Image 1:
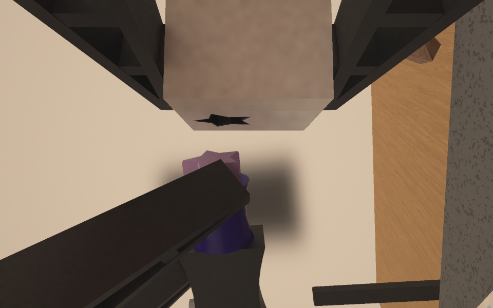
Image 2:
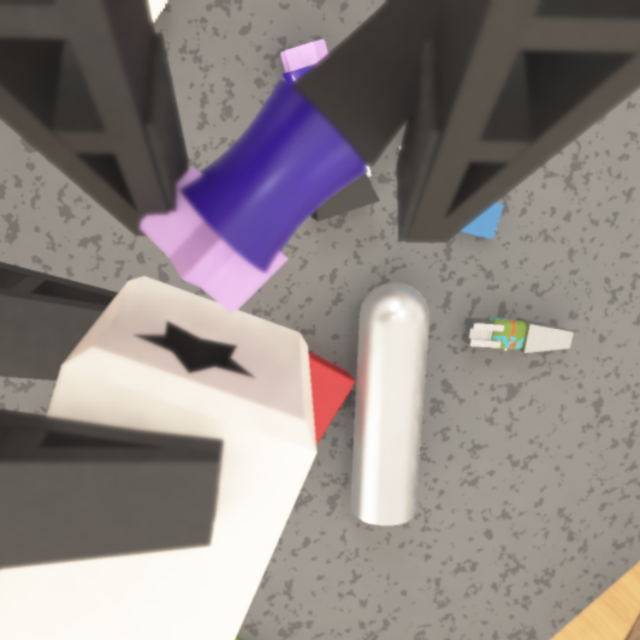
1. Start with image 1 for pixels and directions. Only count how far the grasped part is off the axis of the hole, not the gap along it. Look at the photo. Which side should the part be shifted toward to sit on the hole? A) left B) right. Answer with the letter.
B
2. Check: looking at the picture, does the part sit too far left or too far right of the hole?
Too far left
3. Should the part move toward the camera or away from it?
away
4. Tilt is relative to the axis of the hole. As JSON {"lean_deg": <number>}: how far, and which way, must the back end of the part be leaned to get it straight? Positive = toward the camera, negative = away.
{"lean_deg": 24}
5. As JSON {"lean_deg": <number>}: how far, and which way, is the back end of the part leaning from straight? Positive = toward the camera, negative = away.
{"lean_deg": -24}
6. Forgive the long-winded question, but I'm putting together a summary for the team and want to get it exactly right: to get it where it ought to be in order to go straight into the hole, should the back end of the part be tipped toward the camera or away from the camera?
Toward
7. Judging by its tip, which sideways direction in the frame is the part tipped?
Left
